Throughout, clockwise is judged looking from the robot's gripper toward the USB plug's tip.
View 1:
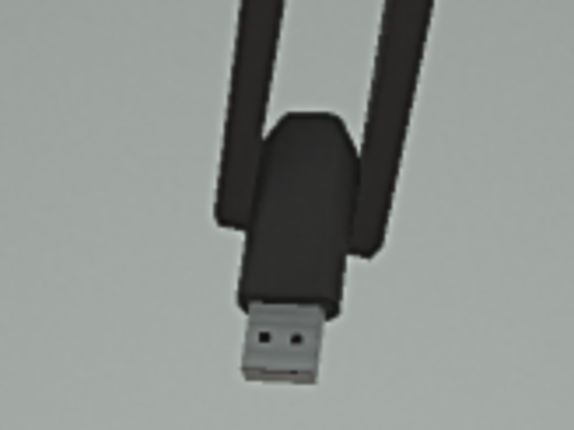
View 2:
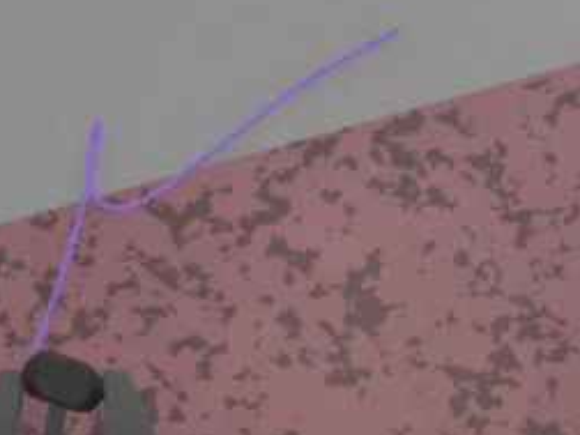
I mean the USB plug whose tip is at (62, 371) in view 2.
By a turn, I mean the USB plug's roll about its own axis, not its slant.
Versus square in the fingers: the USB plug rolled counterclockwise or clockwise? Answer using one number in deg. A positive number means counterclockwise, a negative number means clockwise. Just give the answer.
-19
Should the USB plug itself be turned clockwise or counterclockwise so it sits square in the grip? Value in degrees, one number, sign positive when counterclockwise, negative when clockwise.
19
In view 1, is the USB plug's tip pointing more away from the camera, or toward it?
toward
